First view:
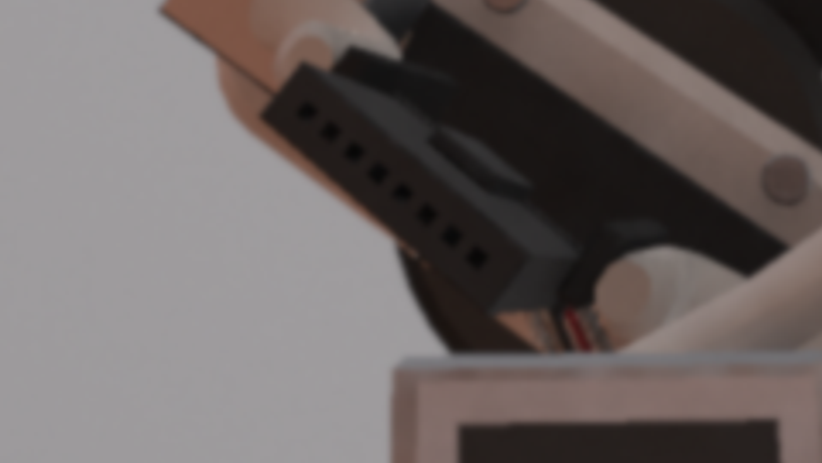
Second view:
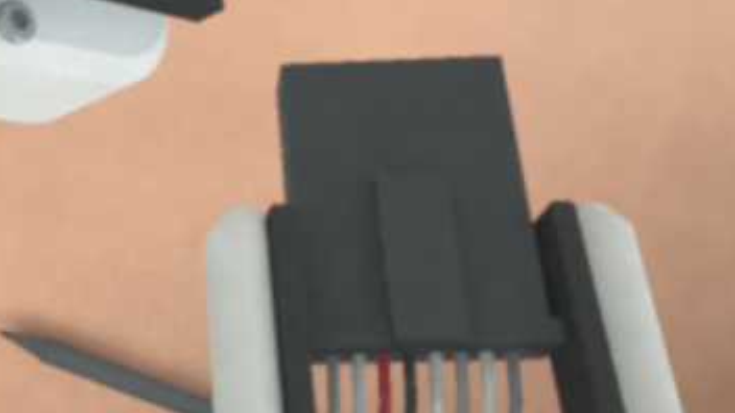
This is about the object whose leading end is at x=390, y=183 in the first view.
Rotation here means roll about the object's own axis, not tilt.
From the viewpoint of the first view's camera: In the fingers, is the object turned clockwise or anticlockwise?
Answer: Clockwise
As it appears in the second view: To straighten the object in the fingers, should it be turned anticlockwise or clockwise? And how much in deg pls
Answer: Clockwise, 4°
